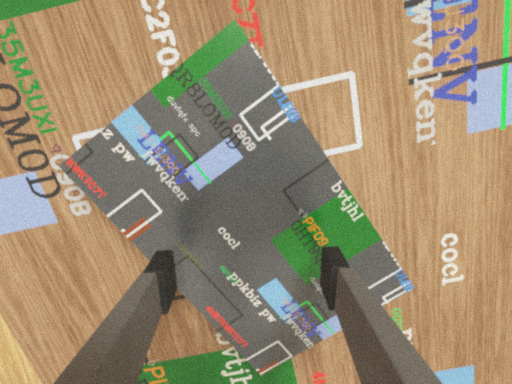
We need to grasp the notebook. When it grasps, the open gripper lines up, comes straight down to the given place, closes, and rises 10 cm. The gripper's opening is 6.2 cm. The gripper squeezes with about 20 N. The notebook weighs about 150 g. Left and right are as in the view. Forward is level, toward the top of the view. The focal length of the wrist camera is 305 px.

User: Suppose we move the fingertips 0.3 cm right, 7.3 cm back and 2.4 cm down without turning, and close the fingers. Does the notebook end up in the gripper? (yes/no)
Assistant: no

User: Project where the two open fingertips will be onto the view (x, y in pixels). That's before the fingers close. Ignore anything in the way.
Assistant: (200, 357) and (308, 354)

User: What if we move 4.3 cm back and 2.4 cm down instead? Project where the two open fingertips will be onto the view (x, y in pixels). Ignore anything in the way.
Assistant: (192, 313) and (305, 310)

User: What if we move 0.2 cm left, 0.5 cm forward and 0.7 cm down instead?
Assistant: (173, 251) and (313, 247)

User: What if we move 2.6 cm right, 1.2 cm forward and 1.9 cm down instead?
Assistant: (237, 225) and (367, 222)

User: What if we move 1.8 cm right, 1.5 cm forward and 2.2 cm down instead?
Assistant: (222, 217) and (350, 214)

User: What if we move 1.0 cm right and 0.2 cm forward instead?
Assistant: (199, 266) and (344, 262)

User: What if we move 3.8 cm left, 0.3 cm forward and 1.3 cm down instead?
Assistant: (99, 248) and (233, 245)
